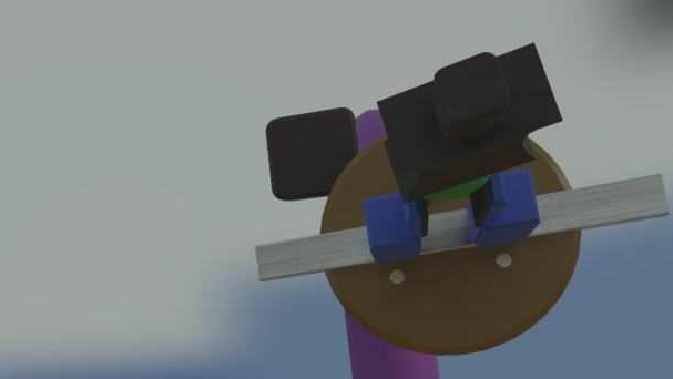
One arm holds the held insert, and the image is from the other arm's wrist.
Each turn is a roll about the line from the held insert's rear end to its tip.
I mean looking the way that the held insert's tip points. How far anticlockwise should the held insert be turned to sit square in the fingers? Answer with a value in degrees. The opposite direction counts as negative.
8

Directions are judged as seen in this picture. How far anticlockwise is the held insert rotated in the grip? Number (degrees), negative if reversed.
8

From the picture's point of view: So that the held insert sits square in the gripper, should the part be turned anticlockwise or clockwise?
Clockwise

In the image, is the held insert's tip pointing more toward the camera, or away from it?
Toward

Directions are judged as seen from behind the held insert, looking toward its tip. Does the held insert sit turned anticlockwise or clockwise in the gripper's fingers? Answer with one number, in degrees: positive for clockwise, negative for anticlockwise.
8
